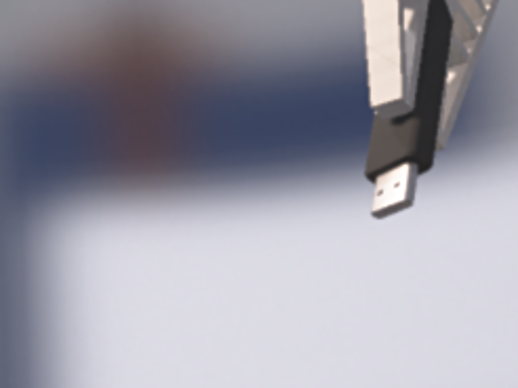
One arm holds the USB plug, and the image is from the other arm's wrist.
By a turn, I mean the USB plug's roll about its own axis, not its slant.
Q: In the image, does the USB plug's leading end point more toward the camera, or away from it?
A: Toward
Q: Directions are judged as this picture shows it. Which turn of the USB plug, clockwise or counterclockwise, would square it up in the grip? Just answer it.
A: Clockwise
